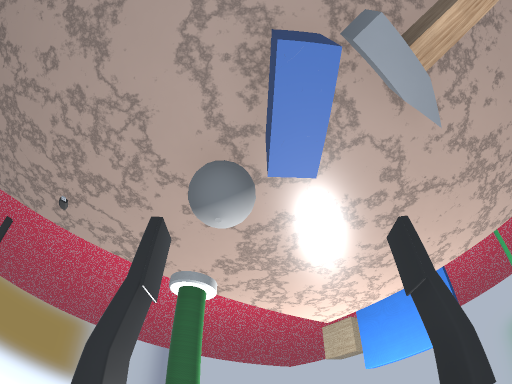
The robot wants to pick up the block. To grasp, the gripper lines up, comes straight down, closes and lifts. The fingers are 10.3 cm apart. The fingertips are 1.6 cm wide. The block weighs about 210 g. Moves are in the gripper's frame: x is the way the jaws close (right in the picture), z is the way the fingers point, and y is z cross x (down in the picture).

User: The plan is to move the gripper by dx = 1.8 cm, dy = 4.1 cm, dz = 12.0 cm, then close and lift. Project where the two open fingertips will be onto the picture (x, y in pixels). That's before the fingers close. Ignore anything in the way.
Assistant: (232, 152) and (344, 154)

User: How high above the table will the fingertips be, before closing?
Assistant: 2.4 cm

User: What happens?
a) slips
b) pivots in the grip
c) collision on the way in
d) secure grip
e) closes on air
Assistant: d
